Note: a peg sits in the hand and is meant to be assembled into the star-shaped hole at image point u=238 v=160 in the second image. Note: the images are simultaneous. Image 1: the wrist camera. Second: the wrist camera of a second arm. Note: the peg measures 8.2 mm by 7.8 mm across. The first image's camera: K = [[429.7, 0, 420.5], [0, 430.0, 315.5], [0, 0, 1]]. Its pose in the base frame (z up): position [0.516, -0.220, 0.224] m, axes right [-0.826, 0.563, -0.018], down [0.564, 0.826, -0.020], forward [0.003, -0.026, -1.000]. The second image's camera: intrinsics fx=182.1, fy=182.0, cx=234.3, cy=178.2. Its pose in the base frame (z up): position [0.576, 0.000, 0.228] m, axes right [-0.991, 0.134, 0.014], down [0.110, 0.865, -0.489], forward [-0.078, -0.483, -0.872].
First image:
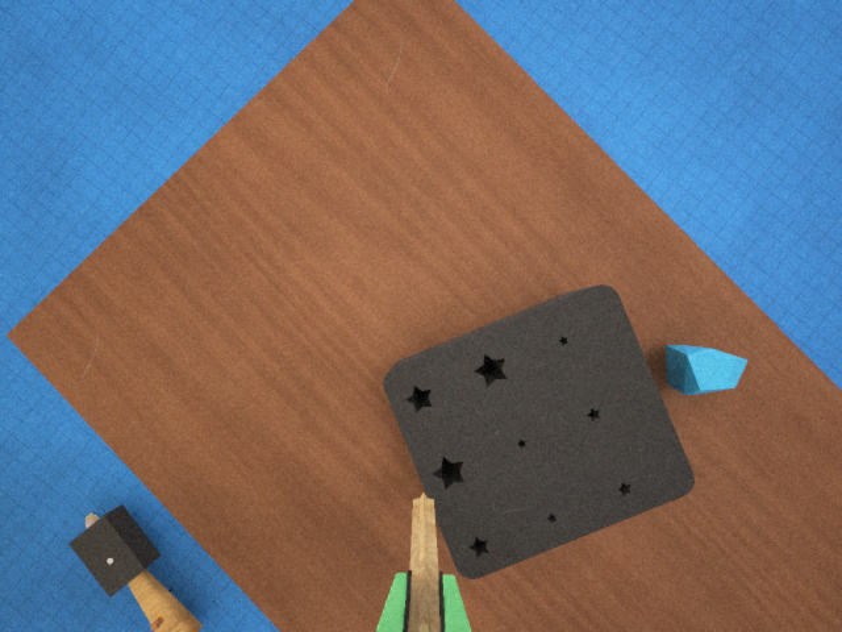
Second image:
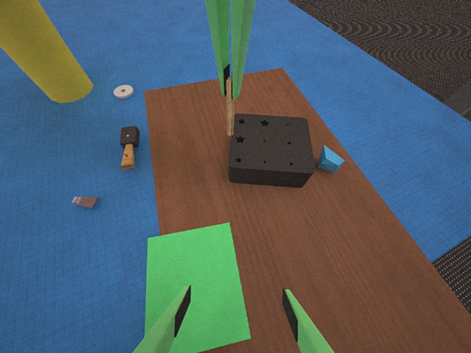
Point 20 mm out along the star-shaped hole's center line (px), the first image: (486, 575)
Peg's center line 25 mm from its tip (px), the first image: (423, 533)

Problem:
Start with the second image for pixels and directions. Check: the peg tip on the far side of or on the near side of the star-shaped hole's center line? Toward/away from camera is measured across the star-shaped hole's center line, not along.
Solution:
Far side

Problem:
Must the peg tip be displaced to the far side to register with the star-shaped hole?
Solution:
No
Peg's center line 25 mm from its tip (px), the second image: (230, 119)
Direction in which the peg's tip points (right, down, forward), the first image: [0.00, 0.02, 1.00]
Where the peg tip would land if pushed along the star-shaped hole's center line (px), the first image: (423, 490)
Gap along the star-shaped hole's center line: 12.0 mm
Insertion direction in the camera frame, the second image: [-0.01, 0.49, 0.87]

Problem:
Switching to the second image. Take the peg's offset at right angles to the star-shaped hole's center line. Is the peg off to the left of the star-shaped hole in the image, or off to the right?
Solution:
It's off to the left.

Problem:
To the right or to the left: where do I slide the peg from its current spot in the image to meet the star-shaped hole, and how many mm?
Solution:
To the right, 11.1 mm

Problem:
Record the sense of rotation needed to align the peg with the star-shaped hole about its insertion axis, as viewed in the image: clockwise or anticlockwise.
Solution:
anticlockwise
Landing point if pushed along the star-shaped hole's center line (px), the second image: (230, 140)
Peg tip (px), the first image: (423, 502)
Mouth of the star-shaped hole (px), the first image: (479, 547)
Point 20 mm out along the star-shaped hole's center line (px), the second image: (239, 150)
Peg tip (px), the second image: (230, 134)

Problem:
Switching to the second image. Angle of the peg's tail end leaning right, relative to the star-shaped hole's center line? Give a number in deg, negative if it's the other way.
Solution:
+1

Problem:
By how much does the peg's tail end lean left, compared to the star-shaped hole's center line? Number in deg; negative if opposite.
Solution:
-1

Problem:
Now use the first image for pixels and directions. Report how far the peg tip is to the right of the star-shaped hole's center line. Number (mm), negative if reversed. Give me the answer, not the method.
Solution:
-20.8

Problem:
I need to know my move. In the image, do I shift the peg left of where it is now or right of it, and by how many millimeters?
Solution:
Right of it, 20.8 mm
